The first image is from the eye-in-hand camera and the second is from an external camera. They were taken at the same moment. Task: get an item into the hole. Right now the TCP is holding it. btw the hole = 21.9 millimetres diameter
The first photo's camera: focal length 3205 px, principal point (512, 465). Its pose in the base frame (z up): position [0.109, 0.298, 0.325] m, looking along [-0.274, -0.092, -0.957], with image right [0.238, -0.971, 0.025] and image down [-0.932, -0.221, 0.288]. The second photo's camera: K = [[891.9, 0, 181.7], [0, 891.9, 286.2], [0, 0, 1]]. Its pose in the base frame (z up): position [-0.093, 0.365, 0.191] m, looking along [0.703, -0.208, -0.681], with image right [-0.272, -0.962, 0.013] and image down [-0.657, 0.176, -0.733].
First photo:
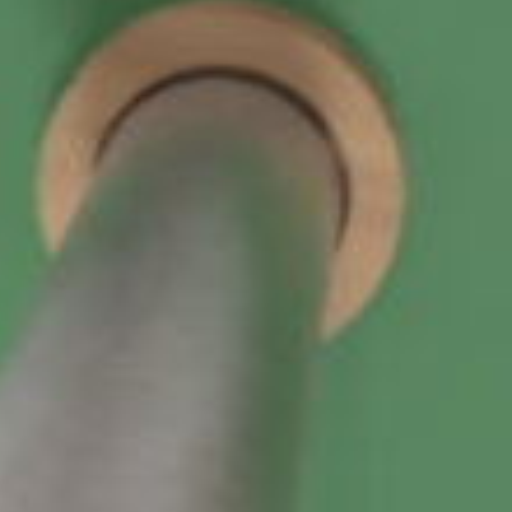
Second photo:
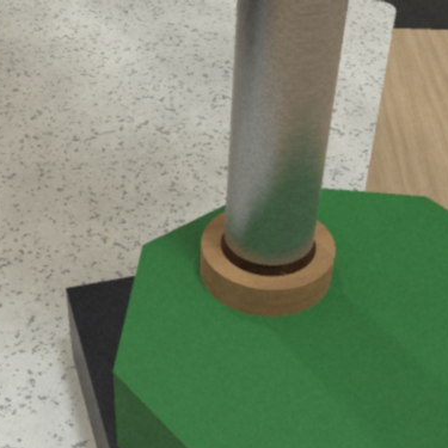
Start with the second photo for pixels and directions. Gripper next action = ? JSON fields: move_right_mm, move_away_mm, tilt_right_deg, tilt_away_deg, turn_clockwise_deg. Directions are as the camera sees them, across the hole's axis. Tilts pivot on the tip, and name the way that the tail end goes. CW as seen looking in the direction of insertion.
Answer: {"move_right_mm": 0.0, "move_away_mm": 0.0, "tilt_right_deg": 0, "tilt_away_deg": 0, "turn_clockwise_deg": 0}
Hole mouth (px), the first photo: (220, 194)
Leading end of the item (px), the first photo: (218, 200)
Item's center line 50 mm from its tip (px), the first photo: (170, 354)
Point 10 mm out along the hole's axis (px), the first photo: (212, 219)
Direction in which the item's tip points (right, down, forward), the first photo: [-0.02, -0.29, 0.96]
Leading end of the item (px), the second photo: (269, 235)
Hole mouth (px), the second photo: (268, 244)
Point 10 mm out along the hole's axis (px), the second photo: (271, 209)
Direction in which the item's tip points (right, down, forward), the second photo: [-0.01, 0.73, 0.68]
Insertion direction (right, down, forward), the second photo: [-0.01, 0.73, 0.68]
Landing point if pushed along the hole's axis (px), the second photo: (268, 244)
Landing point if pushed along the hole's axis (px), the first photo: (220, 194)
